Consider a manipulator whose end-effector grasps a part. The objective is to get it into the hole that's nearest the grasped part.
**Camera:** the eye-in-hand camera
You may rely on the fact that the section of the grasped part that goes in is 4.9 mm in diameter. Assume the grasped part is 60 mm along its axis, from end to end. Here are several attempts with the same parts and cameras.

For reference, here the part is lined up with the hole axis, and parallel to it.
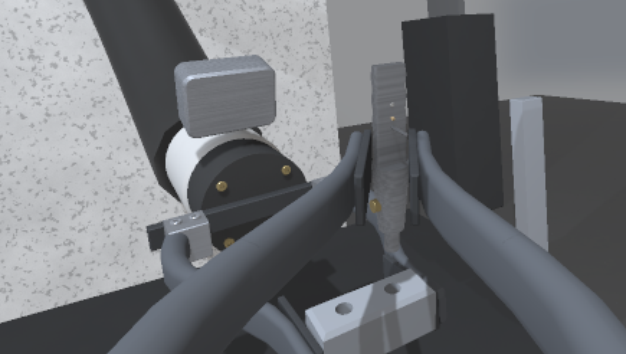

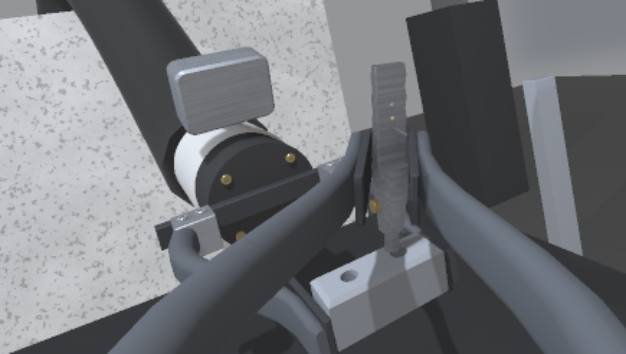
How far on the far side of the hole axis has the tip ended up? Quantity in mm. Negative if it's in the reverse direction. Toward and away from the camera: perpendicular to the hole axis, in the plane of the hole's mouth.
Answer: +2.0

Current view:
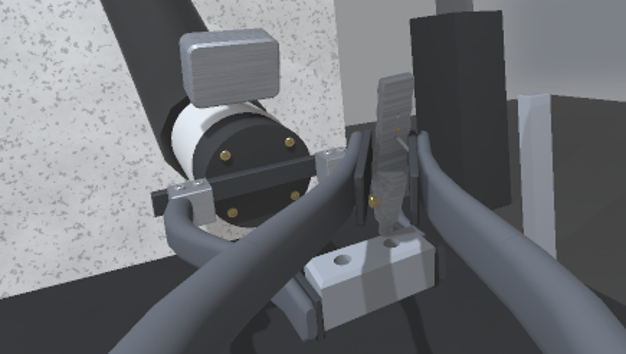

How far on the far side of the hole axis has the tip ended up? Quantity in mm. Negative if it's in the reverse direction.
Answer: +5.7

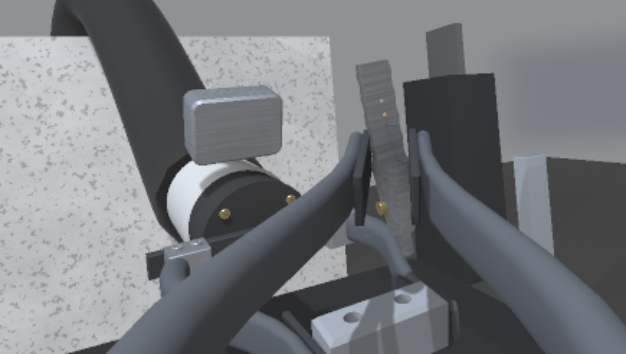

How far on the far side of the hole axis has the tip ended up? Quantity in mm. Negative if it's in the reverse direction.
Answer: +0.2

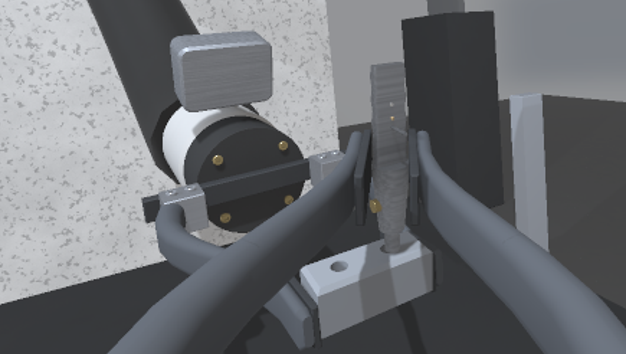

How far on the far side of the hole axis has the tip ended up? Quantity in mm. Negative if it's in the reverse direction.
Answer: -2.0

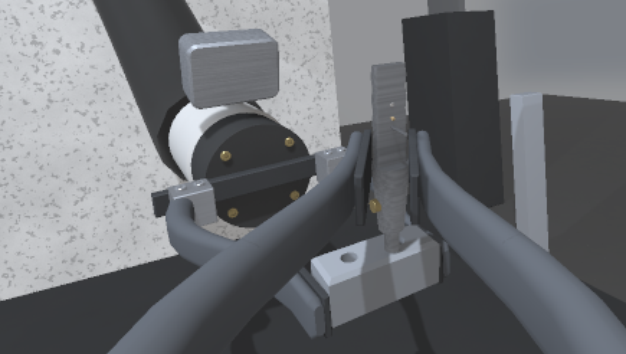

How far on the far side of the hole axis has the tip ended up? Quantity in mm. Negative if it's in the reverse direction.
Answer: -5.5

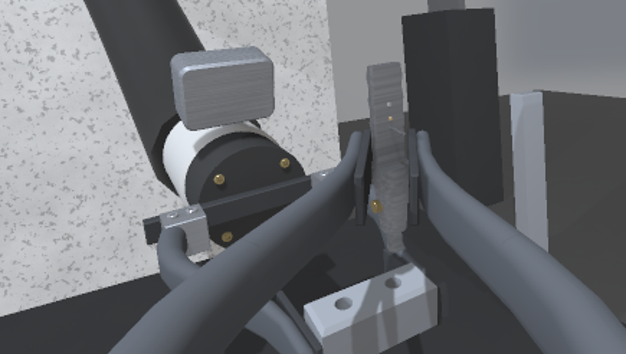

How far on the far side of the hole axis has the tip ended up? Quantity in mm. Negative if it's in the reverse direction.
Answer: +2.8

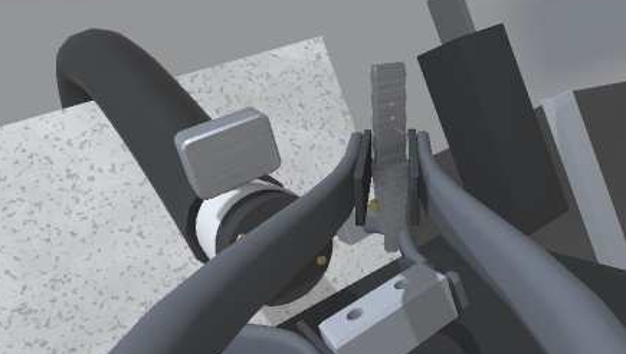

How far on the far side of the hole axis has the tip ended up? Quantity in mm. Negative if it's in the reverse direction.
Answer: +1.9
